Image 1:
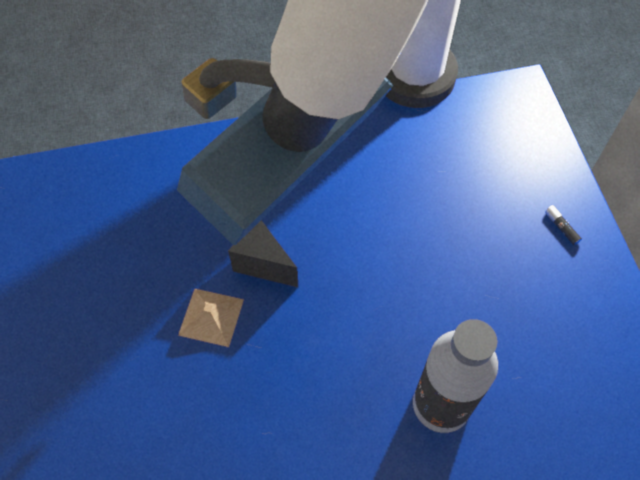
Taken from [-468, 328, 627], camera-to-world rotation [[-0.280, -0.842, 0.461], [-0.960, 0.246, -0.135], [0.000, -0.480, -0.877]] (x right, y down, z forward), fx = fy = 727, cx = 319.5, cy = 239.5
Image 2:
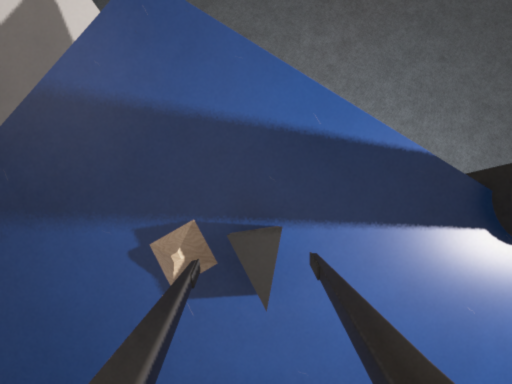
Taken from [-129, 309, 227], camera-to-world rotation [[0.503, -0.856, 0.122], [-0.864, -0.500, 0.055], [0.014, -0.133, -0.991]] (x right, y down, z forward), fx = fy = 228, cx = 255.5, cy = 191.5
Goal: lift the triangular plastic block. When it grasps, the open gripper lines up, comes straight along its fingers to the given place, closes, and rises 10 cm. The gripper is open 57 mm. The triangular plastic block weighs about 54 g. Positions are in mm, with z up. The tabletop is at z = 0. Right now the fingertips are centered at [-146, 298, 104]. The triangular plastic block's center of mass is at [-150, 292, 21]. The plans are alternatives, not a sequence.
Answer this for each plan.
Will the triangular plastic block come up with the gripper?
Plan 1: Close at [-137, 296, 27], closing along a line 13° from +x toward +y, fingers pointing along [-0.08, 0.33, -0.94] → No.
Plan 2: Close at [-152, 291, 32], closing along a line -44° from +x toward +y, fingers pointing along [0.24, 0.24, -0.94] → Yes.
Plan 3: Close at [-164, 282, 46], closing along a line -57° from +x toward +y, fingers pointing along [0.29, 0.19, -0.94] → No.
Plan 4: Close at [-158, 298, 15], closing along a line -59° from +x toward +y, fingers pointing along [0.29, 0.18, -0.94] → Yes.
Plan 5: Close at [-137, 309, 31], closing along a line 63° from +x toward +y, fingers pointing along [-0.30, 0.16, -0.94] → No.
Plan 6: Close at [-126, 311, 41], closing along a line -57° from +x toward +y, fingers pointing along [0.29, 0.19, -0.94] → No.
